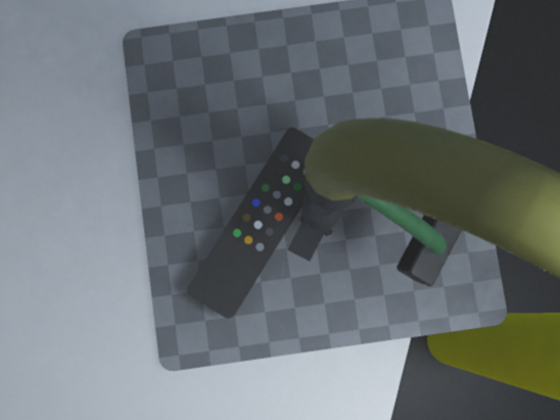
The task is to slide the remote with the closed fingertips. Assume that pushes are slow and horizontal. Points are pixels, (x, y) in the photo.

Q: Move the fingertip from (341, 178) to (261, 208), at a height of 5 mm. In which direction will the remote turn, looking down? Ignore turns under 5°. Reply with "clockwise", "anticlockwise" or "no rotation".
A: anticlockwise
